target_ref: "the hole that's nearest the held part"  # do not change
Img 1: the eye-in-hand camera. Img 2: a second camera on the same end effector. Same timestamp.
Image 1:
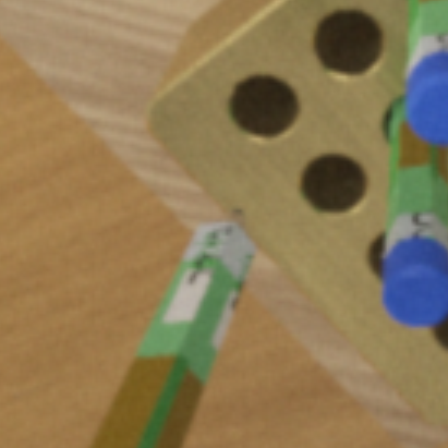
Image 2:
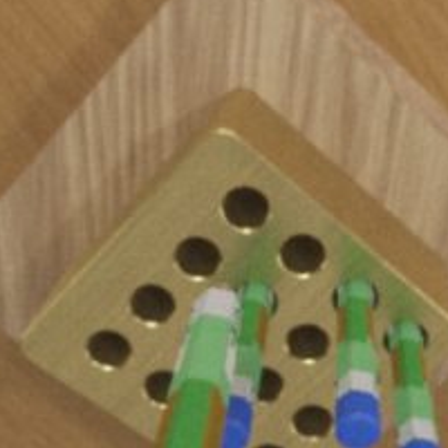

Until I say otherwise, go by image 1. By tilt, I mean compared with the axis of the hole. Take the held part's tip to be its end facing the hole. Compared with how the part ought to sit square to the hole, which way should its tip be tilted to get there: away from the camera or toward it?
Toward it

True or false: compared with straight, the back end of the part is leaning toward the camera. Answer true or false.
true

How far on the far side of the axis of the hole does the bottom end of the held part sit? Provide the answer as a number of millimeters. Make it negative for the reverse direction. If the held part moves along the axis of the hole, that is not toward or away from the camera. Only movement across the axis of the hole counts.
0

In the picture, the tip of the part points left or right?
right

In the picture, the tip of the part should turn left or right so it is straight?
left
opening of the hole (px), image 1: [264, 108]
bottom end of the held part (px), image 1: [239, 212]
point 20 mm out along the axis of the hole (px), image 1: [249, 155]
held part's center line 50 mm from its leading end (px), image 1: [158, 397]
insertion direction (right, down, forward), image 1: [0.04, -0.42, 0.91]
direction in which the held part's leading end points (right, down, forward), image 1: [0.08, -0.36, 0.93]
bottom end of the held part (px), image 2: [223, 281]
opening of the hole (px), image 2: [245, 209]
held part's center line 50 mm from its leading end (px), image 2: [196, 410]
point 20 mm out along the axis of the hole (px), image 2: [236, 241]
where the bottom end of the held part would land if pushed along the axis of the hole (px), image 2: [244, 212]
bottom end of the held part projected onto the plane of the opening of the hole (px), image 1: [268, 111]
